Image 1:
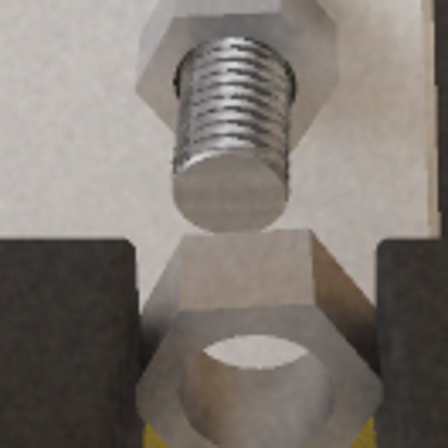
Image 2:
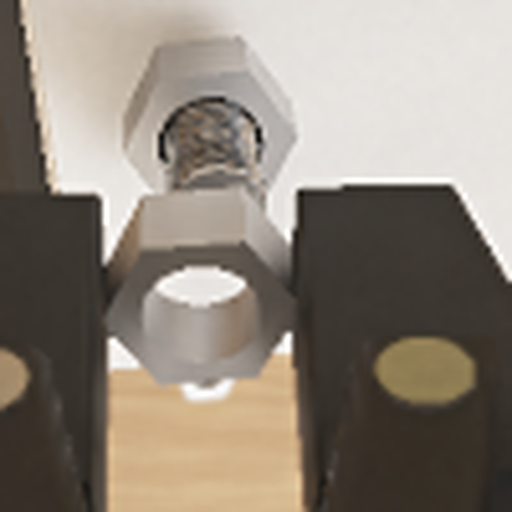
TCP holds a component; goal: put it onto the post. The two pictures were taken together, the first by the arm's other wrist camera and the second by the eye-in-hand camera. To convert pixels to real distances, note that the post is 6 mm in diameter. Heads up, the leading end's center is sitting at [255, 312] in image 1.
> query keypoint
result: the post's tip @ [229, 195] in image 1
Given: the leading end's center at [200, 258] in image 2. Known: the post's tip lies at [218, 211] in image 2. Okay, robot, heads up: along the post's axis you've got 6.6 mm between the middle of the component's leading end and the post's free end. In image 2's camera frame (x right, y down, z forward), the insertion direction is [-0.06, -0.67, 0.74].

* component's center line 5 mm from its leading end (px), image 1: [256, 394]
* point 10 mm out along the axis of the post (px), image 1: [221, 361]
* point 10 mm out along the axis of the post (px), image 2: [228, 301]
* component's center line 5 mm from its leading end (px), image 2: [201, 315]
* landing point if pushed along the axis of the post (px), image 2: [194, 200]
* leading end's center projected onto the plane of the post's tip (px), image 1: [257, 207]
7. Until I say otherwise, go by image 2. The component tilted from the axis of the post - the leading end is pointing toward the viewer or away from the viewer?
toward
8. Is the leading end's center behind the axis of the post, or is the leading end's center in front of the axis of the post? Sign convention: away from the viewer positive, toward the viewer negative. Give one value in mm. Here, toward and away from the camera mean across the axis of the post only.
-0.8
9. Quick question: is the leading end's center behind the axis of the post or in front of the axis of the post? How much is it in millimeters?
in front, 0.8 mm
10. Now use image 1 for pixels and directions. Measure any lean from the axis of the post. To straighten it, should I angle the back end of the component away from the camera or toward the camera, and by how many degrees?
Away from the camera, 7 degrees
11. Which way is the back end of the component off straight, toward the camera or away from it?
Toward the camera, by 7°.
